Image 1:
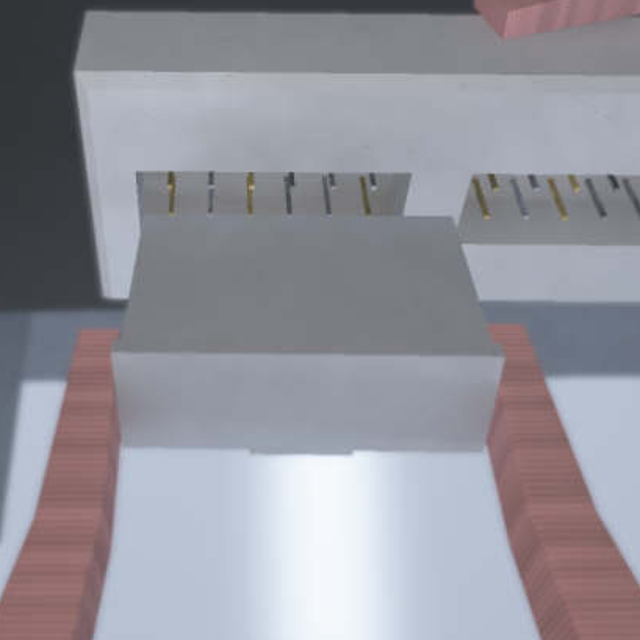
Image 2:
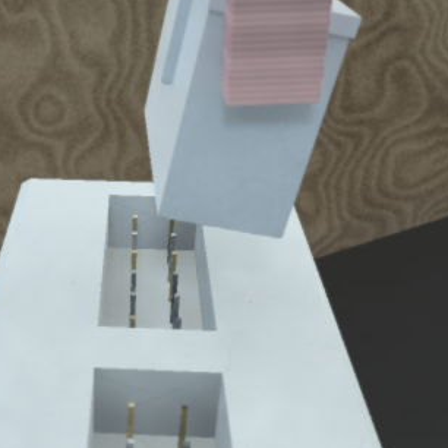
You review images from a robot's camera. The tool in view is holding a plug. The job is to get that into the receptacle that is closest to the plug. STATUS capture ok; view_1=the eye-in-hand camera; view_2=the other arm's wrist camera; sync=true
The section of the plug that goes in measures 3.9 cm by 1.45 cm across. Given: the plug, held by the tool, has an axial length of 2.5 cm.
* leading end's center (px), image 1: (295, 258)
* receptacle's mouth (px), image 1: (271, 209)
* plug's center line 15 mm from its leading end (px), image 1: (300, 339)
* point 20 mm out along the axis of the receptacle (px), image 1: (277, 317)
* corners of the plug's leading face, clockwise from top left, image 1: (144, 213), (452, 214), (438, 301), (151, 299)
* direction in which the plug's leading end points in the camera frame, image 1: [0.03, -0.55, 0.83]
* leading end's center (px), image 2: (202, 166)
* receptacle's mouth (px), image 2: (155, 253)
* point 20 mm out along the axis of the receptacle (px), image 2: (162, 120)
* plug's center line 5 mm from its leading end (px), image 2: (212, 131)
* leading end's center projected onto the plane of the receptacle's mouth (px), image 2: (194, 262)
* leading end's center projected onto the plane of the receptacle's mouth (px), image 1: (289, 182)

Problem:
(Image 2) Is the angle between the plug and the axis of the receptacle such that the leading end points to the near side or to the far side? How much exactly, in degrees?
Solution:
3 degrees to the near side

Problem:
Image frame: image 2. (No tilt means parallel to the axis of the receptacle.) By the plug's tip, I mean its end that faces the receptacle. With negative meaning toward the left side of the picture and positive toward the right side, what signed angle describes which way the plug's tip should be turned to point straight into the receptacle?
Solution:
+10°

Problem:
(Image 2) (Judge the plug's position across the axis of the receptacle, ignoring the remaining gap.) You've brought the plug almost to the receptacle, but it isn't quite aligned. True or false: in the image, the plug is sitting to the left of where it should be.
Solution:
False

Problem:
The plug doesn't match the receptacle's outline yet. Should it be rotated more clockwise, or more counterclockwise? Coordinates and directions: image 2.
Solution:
It should be rotated more clockwise.

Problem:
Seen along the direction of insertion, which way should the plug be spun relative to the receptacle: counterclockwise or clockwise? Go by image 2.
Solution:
It should be spun clockwise.

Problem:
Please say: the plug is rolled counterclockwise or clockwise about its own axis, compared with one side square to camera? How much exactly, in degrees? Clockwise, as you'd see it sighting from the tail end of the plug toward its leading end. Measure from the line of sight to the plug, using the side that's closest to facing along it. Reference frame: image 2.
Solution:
11 degrees counterclockwise

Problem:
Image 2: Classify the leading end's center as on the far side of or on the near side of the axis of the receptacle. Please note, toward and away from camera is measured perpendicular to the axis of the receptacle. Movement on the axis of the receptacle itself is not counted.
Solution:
near side

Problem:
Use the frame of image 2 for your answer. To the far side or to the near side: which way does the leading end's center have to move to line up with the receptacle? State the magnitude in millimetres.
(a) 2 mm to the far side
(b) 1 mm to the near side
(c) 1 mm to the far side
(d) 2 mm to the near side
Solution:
a

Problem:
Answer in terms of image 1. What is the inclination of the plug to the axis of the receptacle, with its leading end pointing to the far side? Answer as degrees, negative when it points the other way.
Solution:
10

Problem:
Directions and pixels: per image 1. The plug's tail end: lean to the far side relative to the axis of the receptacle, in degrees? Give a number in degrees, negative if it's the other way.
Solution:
-10
